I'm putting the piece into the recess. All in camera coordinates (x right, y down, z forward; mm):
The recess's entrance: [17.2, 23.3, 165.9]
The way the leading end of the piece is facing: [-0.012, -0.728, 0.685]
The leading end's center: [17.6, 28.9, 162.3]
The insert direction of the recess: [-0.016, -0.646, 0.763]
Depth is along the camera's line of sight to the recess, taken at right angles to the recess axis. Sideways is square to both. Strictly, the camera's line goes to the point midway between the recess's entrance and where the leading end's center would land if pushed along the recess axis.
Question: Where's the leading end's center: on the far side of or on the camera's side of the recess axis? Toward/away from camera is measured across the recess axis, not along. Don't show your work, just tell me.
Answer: Far side

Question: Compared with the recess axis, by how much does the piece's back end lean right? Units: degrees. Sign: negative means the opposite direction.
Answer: -1

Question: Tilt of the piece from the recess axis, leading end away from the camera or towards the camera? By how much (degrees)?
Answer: 6 degrees towards
